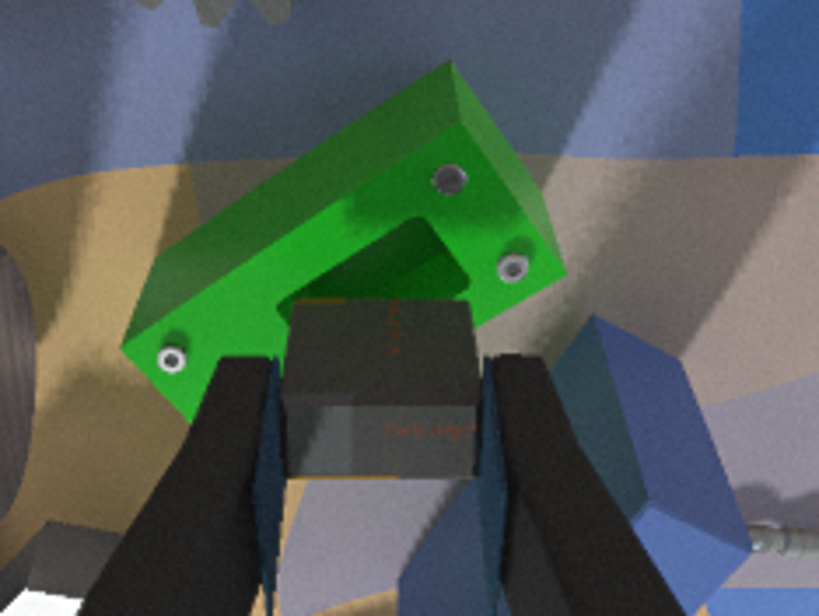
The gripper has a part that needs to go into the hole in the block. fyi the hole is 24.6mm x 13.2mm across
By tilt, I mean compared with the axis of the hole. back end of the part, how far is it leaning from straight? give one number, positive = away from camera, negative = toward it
-3°
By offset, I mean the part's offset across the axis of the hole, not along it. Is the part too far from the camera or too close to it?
Too far from the camera, by 1.6 mm.
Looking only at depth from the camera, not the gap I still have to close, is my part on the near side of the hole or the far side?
It's on the far side.
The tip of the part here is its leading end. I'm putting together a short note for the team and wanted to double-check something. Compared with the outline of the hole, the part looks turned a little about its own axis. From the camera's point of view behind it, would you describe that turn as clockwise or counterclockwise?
Clockwise
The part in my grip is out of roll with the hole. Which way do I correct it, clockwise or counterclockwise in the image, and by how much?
Counterclockwise, by 35°.
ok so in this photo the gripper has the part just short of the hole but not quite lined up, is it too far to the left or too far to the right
too far to the right
